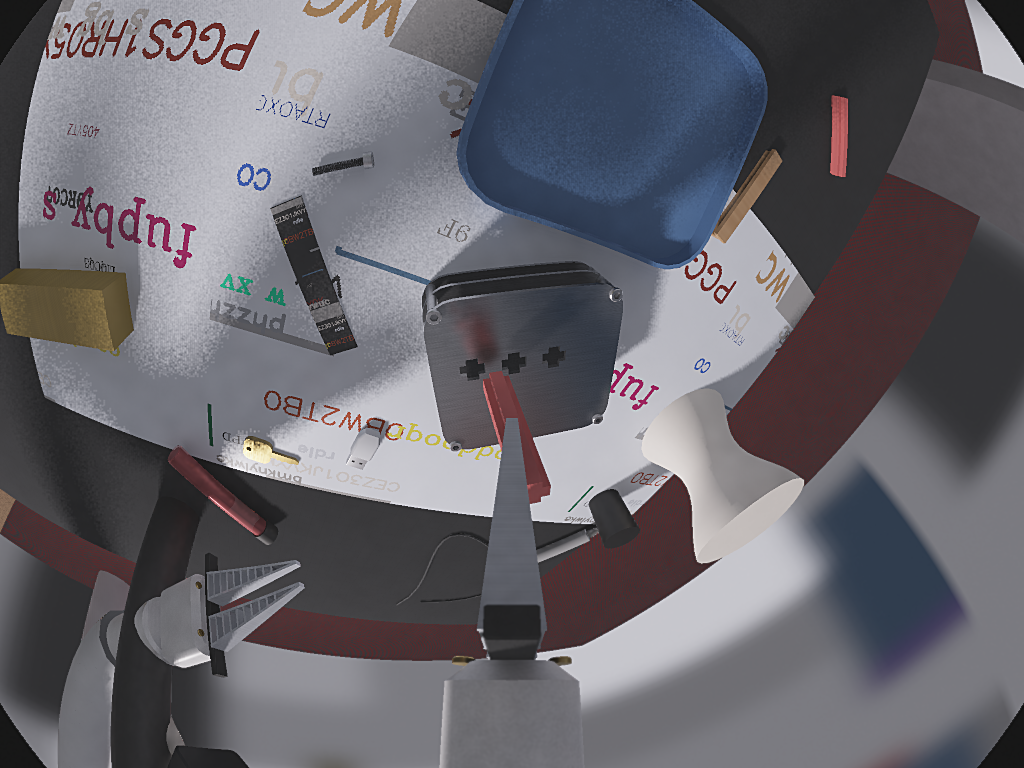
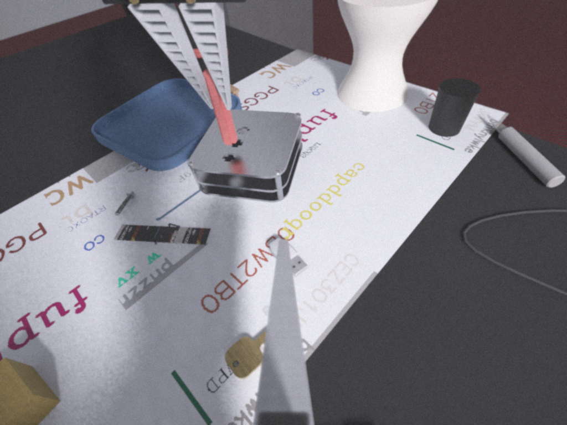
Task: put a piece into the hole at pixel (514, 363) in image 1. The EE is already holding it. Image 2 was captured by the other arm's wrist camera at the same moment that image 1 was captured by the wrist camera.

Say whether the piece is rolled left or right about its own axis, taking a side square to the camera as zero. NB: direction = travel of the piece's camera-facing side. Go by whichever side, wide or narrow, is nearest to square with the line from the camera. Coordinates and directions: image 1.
Right
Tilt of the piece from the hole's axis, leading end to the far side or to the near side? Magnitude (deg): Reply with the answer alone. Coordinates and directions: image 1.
0°
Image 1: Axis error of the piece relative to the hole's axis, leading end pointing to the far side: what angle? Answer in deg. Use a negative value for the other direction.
0
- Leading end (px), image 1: [495, 382]
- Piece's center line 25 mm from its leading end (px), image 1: [508, 420]
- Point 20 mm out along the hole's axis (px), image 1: [525, 389]
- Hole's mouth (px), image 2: [236, 143]
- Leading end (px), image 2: [230, 140]
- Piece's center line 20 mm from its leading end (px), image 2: [225, 121]
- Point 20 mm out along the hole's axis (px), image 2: [231, 124]
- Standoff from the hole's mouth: 11.1 mm
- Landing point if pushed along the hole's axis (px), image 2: [233, 150]
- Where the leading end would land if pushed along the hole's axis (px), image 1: [491, 368]
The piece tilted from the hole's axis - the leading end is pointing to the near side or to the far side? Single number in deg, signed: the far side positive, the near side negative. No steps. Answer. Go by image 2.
0
